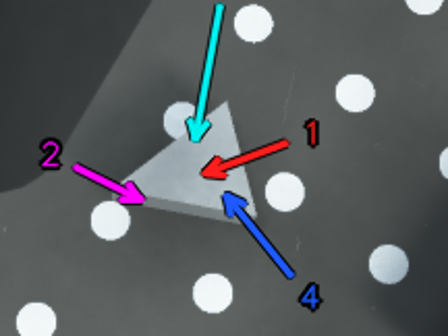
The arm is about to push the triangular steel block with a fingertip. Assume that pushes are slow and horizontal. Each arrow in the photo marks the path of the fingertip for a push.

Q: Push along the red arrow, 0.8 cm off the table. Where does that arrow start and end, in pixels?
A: From [285, 143] to [205, 173]

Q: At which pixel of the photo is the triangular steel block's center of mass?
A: [196, 174]

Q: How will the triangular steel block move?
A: It slides along with almost no turn.
